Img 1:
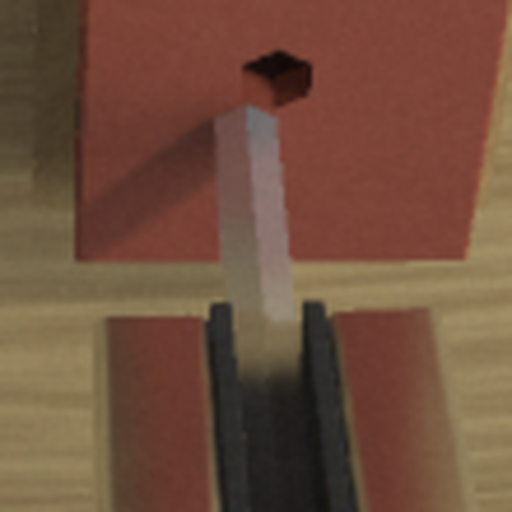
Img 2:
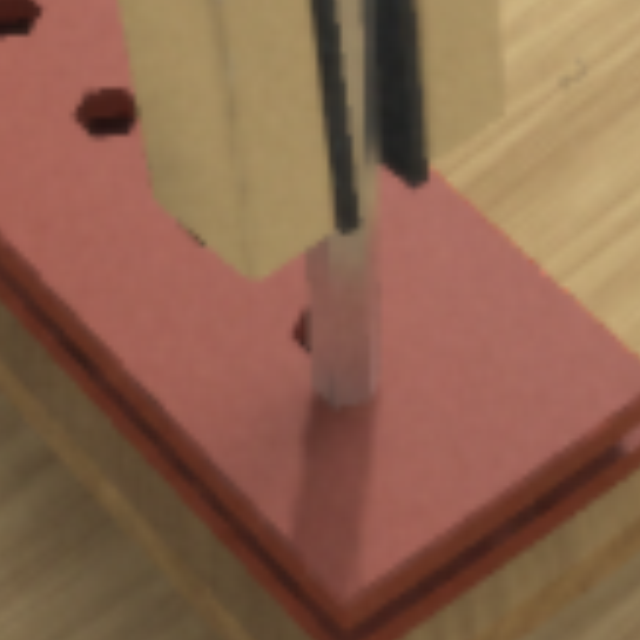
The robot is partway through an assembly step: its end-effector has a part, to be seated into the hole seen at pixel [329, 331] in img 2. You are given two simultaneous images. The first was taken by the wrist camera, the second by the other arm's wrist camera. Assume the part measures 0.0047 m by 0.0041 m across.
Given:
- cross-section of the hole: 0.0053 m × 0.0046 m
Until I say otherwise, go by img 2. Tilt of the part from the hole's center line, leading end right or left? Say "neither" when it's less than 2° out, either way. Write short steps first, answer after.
Leading end at [346, 382]
10 mm back along its center line: [343, 290]
If it were straight, that would be at [343, 290]
The difference has a component of 0.0 px left
At about 15.72 px/mm, that's 0.0 / 15.72 = 0.0 mm
Its tail end leans asin(0.0 / 10) = 0° that way
So: neither

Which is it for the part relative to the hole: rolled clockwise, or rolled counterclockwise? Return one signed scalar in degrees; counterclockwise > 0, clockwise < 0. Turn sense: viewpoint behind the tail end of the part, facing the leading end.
+2

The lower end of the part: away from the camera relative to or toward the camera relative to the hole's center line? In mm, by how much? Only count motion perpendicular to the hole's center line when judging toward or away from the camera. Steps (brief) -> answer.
Img 2: leading end at [346, 382], hole at [329, 331]
Img 1: leading end at [244, 128], hole at [276, 80]
Let g be the gap along the axis, d the offset away from img 2's camera, and s the offset to the right in img 2
s ≈ 1.0 mm
In img 2 it looks -3.5 mm out along the axis: 0.6 g + 0.8 d = -3.5
In img 1 it looks 3.0 mm out along the axis: 0.67 g - 0.52 d + 0.53 s = 3.0
Solving: g = 0.2 mm, d = -4.5 mm
So: 4.5 mm toward
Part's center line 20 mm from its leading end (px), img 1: [262, 350]
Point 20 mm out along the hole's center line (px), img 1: [299, 301]
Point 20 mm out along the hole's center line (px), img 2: [322, 136]
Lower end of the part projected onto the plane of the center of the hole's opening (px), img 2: [346, 384]
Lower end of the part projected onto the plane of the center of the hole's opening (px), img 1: [244, 126]

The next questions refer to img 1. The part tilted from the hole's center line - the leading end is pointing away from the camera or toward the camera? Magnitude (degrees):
0°

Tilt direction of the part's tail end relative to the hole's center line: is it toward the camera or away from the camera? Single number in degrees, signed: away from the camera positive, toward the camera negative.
0
